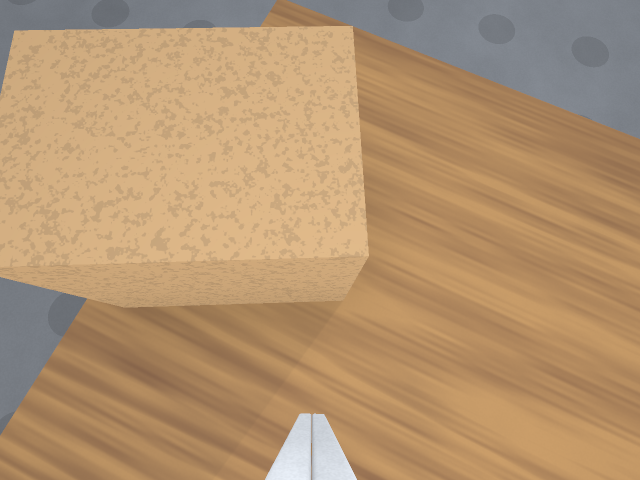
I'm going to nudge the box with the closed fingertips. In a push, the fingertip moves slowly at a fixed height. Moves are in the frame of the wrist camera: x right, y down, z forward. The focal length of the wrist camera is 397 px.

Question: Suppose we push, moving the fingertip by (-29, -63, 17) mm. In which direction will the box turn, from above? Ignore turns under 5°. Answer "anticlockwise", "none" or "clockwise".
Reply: none

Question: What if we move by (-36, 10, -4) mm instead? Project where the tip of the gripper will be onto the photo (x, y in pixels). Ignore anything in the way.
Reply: (198, 462)

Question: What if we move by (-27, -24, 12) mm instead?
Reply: (238, 343)
